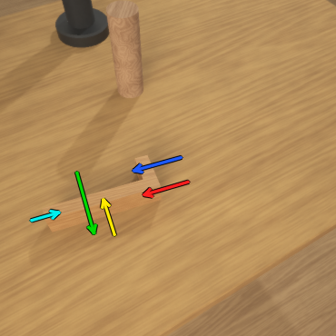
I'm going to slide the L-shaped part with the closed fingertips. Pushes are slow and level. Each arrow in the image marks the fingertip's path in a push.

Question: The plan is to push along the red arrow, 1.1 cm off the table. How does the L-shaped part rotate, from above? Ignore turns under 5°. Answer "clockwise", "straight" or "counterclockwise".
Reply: straight
